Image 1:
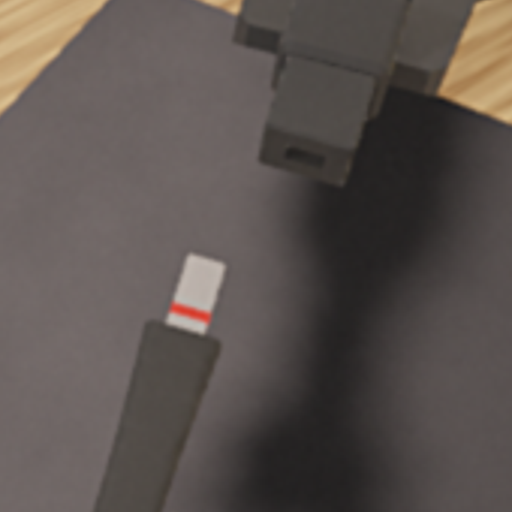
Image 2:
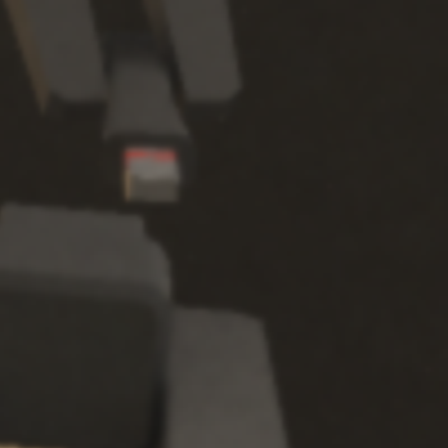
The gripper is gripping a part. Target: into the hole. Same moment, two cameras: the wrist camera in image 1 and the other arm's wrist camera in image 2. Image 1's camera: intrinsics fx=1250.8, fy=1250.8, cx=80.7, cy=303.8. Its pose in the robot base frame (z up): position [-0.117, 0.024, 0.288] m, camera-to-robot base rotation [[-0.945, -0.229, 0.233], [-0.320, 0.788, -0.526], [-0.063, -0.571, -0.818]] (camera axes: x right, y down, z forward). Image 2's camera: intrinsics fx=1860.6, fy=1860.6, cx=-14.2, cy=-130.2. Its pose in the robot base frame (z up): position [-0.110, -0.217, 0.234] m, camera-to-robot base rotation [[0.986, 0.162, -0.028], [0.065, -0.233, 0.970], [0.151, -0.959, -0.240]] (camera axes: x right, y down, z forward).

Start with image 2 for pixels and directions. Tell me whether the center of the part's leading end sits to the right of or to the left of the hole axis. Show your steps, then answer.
Tip at (153, 188), hole at (67, 266)
Gap along the axis ≈ 19.1 mm
Pushed straight in, it lands at (158, 248)
Its miss has a component of 91.1 px to the right
Scale that way ≈ 12.67 px/mm
Offset = 91.1 / 12.67 = 7.2 mm
Final answer: right
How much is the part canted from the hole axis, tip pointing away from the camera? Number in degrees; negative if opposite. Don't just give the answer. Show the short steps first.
Tip at (153, 188)
50 mm back along its center line: (134, 73)
If it were straight, that would be at (143, 82)
The difference has a component of 8.6 px nearer to the camera
At about 8.53 px/mm, that's 8.6 / 8.53 = 1.0 mm
Its rear end leans asin(1.0 / 50) = 1° that way, so its tip points further from the camera
Final answer: 1
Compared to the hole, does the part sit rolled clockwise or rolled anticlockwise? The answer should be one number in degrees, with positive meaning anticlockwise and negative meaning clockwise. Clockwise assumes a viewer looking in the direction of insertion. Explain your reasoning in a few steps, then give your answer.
Across its tip, its midline runs from (128, 187) to (177, 190)
Matched to the hole, that would run from (128, 186) to (177, 190)
So it's rolled about 2° clockwise
Final answer: -2
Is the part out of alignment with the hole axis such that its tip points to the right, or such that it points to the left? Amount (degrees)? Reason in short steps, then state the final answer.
Tip at (153, 188)
50 mm back along its center line: (134, 73)
If it were straight, that would be at (143, 82)
The difference has a component of 8.6 px to the left
At about 8.66 px/mm, that's 8.6 / 8.66 = 1.0 mm
Its rear end leans asin(1.0 / 50) = 1° that way, so its tip points to the right
Final answer: 1° right
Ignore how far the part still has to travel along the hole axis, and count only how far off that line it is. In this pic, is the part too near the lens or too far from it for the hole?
Too near
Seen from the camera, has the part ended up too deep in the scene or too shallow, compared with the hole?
Too shallow
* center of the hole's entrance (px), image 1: (304, 157)
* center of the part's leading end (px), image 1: (206, 263)
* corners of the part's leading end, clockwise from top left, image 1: (189, 254), (225, 264), (223, 273), (187, 263)
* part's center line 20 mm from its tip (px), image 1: (157, 416)
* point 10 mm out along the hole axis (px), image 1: (282, 224)
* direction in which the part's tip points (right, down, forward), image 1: [0.31, -0.86, 0.41]
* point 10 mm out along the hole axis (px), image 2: (70, 232)
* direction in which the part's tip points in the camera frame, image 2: [-0.05, 0.10, -0.99]
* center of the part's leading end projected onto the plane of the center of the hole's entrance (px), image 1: (251, 132)
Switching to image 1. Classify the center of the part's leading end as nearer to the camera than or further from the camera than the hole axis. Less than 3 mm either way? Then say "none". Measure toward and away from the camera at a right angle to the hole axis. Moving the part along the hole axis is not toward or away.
none
